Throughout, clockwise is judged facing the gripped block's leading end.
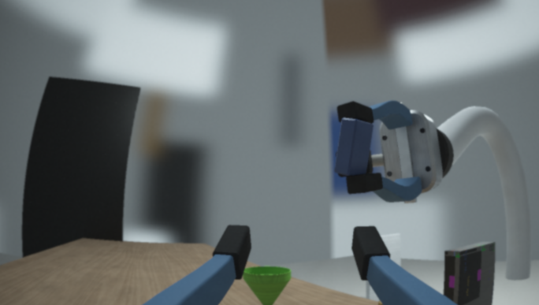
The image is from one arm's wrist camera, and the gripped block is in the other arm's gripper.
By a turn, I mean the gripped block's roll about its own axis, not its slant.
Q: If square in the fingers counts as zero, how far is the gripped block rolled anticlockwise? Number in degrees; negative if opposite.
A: -19

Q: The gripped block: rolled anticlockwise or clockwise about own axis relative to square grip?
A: clockwise
